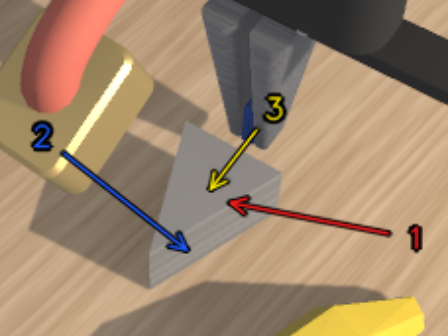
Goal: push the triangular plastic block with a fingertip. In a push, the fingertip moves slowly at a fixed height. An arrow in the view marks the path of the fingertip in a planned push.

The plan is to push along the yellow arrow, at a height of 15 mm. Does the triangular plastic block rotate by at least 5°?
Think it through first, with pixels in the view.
The push goes from (256, 129) to (210, 188).
In the view, it goes mostly down.
The center of mass is at (205, 200). Projected to the push's height, it's at (205, 195).
The push's line passes through the center of mass.
Pushing down, through the center of mass, slides it with almost no turn.
Answer: No
